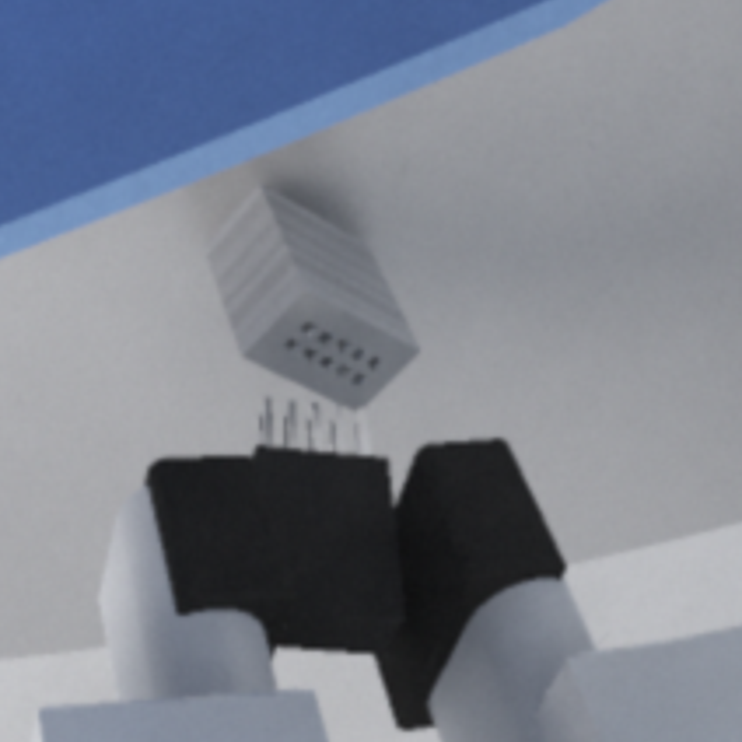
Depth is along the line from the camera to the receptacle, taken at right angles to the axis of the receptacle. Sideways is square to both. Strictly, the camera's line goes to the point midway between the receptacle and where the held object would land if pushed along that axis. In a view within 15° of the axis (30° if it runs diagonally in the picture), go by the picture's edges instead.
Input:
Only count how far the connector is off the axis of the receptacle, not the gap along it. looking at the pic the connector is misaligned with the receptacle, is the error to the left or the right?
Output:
to the left

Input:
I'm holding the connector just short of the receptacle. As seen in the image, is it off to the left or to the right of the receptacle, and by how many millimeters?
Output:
To the left, 4 mm

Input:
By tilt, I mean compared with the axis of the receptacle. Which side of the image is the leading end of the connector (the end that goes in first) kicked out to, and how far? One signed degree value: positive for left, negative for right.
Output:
-11.7°

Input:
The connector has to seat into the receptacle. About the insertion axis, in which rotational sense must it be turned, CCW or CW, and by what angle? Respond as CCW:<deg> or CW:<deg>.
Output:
CW:30.3

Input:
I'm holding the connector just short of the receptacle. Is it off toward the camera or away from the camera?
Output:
It's off away from the camera.

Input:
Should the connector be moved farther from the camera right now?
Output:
No
